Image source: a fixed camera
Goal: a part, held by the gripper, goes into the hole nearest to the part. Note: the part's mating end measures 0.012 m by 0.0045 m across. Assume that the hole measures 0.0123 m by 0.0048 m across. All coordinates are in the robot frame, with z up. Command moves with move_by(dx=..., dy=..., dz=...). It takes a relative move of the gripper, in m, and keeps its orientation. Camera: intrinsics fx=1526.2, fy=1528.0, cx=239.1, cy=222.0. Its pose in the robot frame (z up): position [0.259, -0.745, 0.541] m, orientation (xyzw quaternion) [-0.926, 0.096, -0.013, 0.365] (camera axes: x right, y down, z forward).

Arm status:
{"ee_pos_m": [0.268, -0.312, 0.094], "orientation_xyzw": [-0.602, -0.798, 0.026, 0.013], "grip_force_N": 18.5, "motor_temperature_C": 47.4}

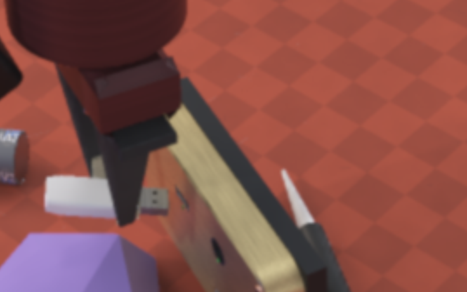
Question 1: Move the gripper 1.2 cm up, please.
move_by(dx=0.000, dy=0.000, dz=0.012)
